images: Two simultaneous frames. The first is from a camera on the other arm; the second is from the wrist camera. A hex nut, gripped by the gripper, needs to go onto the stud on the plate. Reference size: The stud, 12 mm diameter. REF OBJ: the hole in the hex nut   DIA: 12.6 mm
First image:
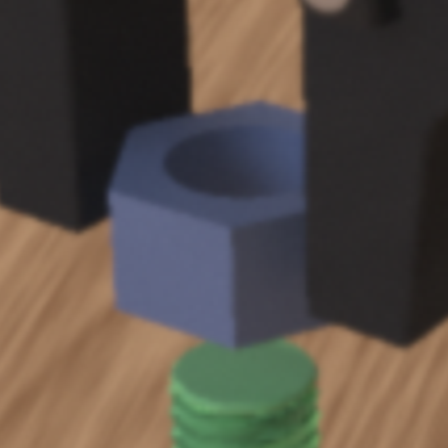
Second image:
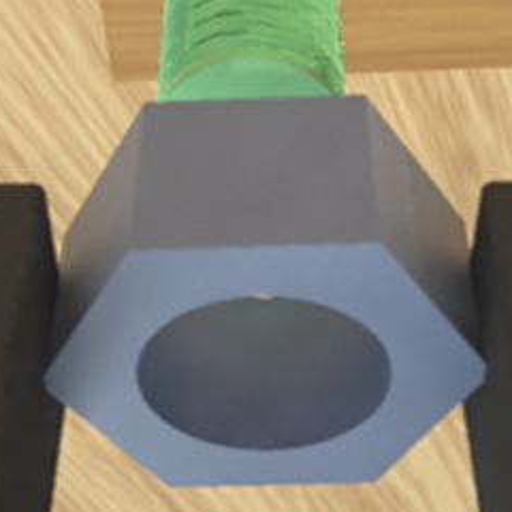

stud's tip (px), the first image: (243, 368)
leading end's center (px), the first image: (249, 280)
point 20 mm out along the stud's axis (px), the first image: (237, 137)
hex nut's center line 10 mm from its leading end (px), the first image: (246, 163)
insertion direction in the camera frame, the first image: [0.01, 0.92, 0.39]
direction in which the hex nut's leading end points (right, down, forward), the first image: [0.01, 0.92, 0.39]
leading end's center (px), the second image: (263, 224)
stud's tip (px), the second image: (251, 128)
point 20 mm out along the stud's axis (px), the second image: (250, 413)
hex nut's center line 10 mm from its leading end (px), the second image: (263, 375)
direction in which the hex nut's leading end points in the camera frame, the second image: [0.01, -0.64, 0.77]
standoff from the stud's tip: 7.9 mm
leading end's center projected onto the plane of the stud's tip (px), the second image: (262, 126)
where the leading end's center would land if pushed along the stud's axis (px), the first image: (251, 370)

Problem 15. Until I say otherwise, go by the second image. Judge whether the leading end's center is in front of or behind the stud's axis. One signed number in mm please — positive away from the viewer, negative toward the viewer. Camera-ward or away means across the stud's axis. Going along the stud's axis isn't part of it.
-0.2

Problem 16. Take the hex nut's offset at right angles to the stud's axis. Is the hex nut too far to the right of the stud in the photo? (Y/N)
Y

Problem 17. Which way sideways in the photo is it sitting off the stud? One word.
right
